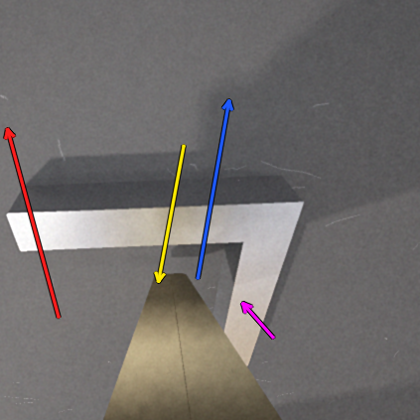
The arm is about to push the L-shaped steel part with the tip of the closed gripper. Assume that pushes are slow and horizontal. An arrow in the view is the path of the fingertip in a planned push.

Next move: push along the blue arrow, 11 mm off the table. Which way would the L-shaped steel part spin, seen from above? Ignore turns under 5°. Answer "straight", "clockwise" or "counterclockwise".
straight

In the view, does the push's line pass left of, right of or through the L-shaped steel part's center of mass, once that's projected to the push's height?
Through it

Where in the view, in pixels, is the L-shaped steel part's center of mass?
(200, 259)

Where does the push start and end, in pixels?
From (197, 278) to (229, 100)
